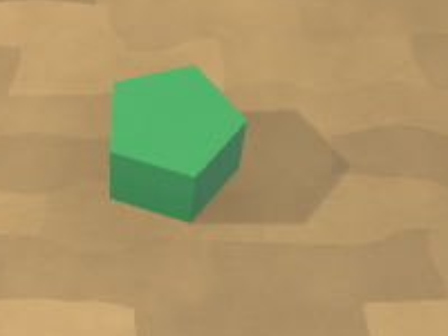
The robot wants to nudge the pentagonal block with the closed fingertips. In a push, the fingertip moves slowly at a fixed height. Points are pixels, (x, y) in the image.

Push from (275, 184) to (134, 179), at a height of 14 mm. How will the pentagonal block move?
It slides, and turns clockwise by about 45° (seen from above).
